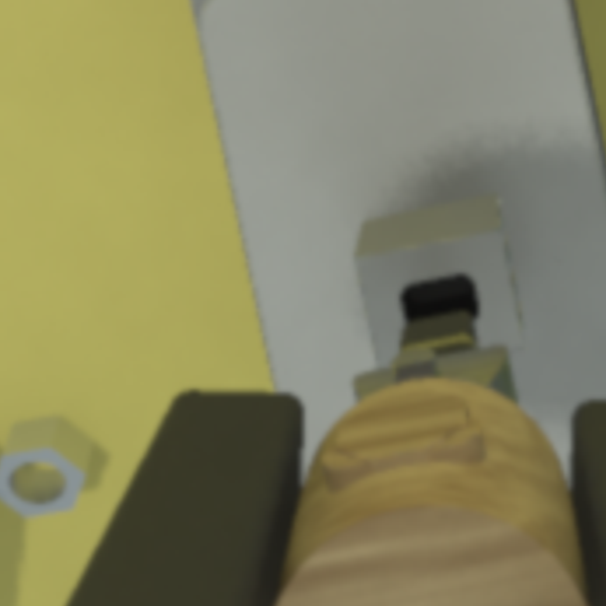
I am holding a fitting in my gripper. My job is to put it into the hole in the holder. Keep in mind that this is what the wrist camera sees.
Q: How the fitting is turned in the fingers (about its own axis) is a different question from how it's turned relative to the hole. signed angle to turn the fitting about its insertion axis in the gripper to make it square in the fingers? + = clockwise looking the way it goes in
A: +13.2°
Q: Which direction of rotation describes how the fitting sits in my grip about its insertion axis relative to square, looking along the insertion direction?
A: Counterclockwise
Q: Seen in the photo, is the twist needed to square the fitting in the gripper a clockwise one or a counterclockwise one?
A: It's a clockwise twist.
